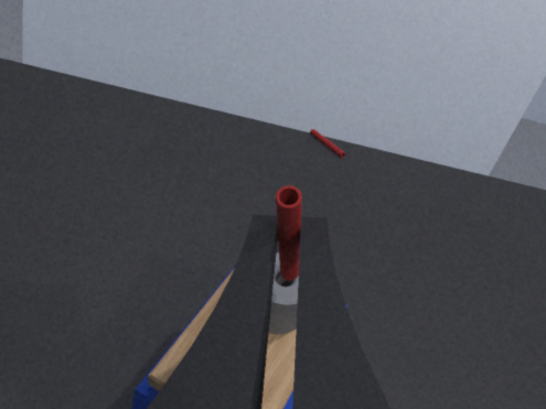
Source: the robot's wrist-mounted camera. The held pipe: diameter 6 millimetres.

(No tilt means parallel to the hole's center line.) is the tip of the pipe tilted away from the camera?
yes
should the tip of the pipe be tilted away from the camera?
no
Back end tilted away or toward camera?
toward
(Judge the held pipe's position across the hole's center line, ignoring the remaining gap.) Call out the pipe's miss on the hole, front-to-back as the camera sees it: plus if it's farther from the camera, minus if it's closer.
-3.2 mm
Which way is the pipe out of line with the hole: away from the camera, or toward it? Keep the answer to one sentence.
It is out of line toward the camera.
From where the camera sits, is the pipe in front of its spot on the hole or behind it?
in front
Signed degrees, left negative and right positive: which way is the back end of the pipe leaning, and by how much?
-6°
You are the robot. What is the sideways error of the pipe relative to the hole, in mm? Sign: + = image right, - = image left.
+1.0 mm
